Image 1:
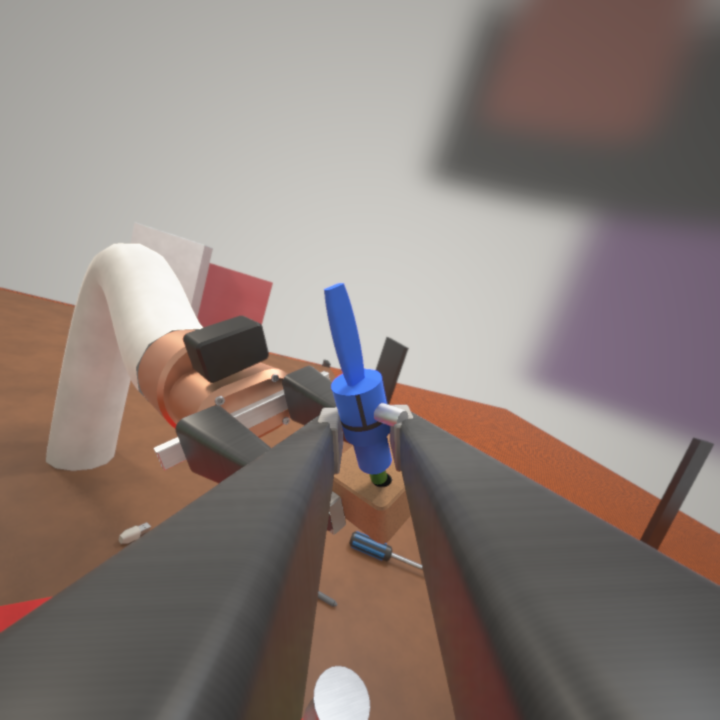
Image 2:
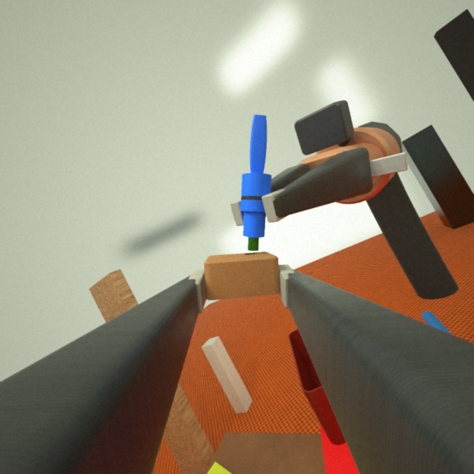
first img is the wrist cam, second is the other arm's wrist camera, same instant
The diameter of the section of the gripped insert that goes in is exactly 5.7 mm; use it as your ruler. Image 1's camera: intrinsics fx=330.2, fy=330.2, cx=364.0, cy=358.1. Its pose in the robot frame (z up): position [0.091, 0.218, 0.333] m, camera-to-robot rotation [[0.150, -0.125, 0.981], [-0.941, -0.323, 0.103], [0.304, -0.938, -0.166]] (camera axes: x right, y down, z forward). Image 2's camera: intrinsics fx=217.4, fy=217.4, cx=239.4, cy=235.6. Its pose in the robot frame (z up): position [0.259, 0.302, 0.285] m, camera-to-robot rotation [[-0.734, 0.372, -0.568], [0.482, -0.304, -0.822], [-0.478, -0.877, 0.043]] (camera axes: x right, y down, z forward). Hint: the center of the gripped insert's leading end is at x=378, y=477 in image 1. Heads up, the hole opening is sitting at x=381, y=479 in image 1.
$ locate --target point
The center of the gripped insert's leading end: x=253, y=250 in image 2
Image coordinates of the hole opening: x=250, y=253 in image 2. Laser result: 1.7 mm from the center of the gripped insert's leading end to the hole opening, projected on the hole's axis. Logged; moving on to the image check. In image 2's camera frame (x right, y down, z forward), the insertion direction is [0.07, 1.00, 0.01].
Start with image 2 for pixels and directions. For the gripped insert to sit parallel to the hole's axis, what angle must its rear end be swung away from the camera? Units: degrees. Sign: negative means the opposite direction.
+6
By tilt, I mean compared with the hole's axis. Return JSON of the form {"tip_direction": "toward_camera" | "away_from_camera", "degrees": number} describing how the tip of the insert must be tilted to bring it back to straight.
{"tip_direction": "toward_camera", "degrees": 6}
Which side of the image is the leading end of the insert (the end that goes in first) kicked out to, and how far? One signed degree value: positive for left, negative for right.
7°
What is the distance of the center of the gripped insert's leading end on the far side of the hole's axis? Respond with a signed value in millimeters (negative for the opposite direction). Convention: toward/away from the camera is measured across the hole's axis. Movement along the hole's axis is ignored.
0
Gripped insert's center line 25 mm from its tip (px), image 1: x=364, y=416
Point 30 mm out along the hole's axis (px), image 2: x=246, y=195
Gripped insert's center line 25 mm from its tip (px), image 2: x=255, y=200
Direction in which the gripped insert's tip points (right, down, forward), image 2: [-0.04, 0.99, 0.12]
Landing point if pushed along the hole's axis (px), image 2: x=253, y=253
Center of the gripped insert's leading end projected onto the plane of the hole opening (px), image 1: x=378, y=481
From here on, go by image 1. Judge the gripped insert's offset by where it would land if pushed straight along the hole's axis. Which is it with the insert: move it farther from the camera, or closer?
Move it farther from the camera, 1 mm.
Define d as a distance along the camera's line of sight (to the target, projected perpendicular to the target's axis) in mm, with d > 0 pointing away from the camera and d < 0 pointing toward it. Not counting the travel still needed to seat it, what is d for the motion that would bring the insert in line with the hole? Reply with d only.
1
